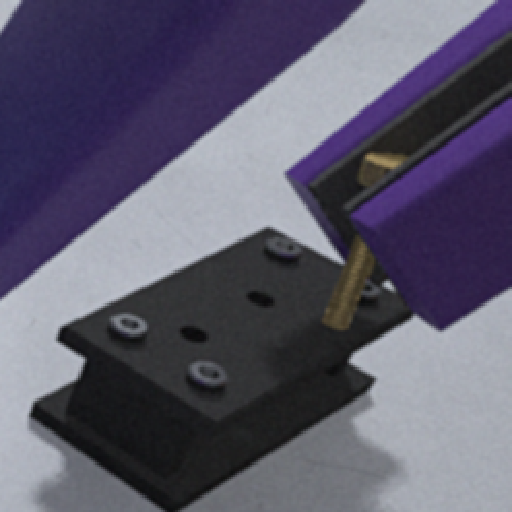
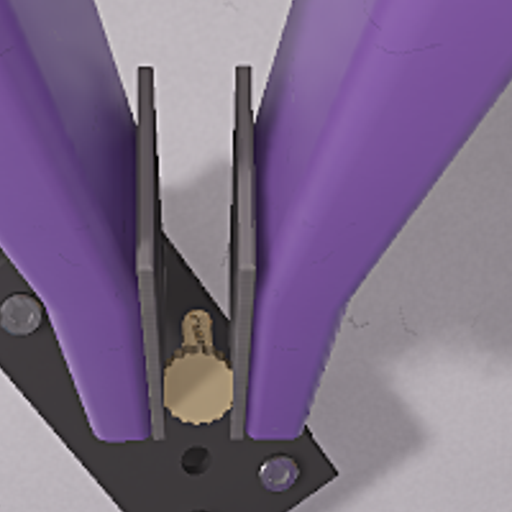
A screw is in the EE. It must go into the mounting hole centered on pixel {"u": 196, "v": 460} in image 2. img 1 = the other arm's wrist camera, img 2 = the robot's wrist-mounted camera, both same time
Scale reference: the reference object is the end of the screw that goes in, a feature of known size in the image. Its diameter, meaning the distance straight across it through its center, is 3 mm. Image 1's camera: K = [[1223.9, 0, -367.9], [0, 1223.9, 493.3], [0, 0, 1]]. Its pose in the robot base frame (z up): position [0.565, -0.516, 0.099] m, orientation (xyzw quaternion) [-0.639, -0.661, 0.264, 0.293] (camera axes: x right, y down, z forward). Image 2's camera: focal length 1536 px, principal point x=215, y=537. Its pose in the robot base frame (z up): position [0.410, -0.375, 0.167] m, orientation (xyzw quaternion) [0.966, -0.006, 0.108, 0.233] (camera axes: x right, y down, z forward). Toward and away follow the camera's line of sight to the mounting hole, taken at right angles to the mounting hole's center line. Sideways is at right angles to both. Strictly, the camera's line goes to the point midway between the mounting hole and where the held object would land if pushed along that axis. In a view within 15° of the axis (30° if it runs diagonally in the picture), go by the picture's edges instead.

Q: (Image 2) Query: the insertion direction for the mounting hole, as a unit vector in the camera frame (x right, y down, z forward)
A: [-0.21, -0.45, 0.87]
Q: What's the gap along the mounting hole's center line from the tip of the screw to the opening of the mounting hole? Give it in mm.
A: 1.8 mm
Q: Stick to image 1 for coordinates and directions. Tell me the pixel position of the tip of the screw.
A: x=334, y=324
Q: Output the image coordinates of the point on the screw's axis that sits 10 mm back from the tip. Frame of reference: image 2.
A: x=197, y=354
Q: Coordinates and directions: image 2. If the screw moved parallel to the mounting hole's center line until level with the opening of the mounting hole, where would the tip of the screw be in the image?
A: x=194, y=316
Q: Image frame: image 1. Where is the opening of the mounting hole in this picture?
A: x=193, y=334
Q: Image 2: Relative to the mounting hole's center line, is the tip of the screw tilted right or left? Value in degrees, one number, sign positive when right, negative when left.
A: +10
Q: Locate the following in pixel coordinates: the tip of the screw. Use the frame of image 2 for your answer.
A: x=197, y=322
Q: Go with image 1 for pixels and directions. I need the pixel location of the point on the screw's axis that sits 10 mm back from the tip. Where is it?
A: x=366, y=245
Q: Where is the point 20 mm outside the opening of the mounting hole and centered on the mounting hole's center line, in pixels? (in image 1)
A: x=260, y=186
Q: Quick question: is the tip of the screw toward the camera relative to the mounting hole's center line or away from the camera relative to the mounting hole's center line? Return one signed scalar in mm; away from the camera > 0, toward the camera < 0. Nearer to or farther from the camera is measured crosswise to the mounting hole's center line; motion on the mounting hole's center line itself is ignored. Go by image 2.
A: -15.2
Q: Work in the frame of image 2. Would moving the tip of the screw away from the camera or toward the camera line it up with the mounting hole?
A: Away
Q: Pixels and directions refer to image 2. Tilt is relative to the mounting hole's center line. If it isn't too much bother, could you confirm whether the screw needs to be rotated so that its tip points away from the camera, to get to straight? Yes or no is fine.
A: No
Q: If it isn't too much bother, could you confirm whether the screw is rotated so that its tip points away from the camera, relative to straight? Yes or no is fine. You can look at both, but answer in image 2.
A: Yes
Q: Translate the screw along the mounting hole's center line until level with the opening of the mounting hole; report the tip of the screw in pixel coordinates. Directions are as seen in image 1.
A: x=327, y=337
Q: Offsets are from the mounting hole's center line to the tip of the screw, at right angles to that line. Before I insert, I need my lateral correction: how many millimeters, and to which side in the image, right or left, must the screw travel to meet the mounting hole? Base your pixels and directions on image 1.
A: 13.7 mm, left
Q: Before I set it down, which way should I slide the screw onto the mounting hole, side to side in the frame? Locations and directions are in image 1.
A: Left
